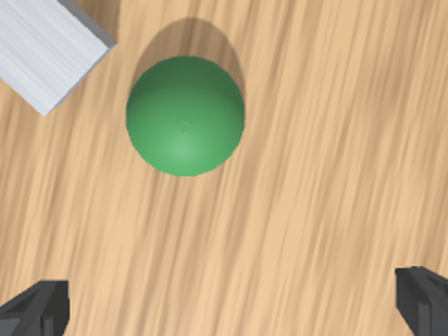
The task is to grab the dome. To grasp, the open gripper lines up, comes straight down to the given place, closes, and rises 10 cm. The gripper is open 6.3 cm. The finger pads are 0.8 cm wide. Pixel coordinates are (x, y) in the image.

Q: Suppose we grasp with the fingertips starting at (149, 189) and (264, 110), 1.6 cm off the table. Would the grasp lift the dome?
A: No.
